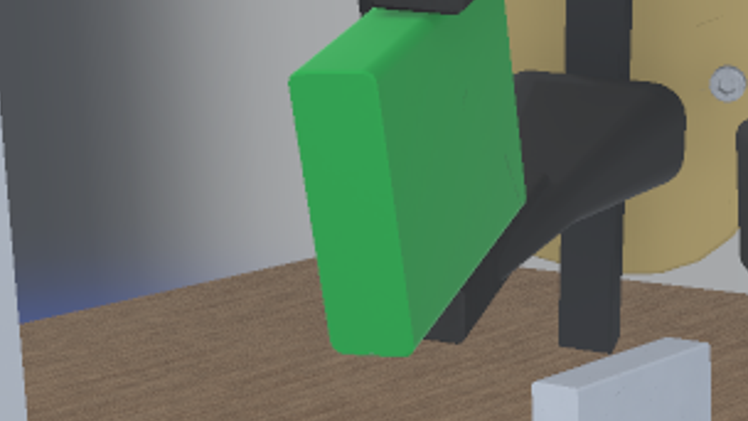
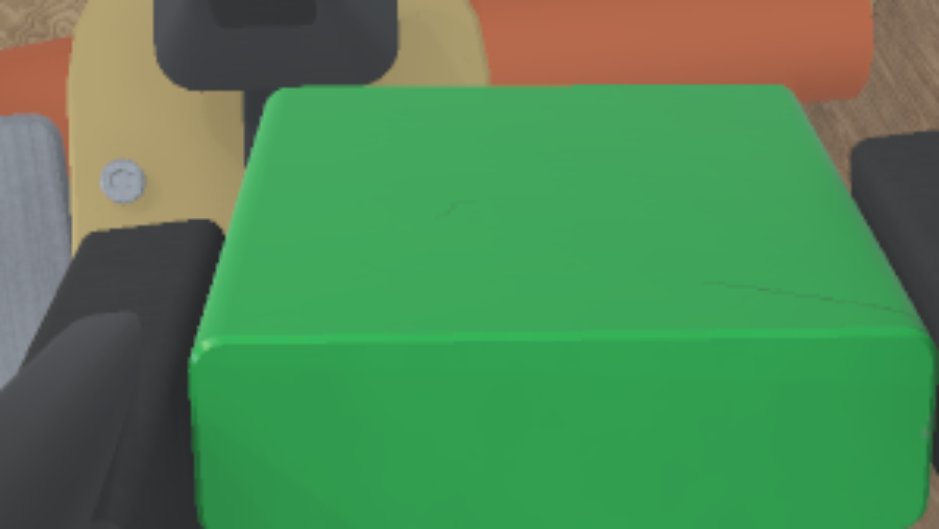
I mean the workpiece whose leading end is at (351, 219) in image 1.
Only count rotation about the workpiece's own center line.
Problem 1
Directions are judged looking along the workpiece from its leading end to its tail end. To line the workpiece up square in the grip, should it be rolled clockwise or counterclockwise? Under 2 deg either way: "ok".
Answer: Clockwise
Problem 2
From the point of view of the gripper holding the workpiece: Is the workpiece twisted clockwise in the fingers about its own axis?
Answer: Yes
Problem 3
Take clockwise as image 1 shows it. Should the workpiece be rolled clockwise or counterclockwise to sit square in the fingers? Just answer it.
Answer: Clockwise
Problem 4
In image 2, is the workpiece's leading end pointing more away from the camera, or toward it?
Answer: Away
